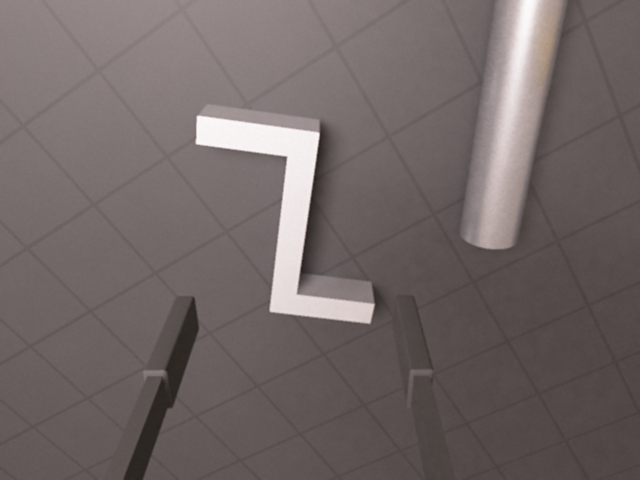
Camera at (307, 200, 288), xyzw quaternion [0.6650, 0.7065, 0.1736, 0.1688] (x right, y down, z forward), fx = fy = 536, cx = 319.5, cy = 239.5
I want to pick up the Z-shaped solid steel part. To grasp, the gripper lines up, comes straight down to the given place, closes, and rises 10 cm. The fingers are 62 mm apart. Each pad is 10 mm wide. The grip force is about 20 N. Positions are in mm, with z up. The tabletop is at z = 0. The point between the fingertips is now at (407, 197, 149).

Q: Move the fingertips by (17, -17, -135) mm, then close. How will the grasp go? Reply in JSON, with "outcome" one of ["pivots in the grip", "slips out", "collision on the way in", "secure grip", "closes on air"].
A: {"outcome": "secure grip"}
